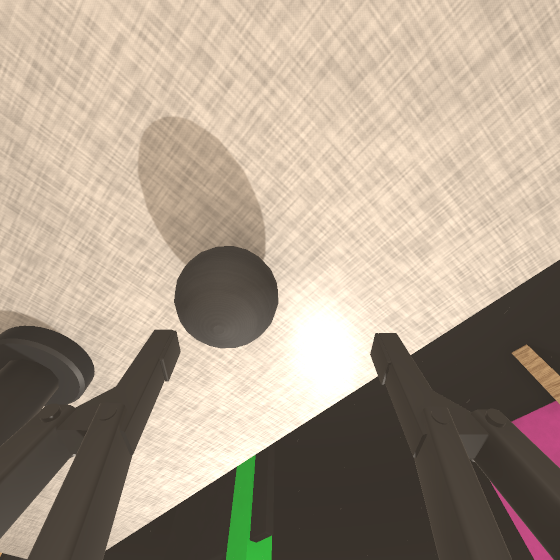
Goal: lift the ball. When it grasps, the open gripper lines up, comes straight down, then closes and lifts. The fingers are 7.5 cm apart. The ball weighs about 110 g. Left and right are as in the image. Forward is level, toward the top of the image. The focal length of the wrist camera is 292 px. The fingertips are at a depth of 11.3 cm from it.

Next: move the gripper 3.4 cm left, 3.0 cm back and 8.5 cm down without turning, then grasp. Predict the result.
It's held firmly, and lifts cleanly.

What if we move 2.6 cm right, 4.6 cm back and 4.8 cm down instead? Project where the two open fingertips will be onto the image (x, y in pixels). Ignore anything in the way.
(258, 344) and (381, 346)

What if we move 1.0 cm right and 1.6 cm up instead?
(194, 373) and (414, 376)
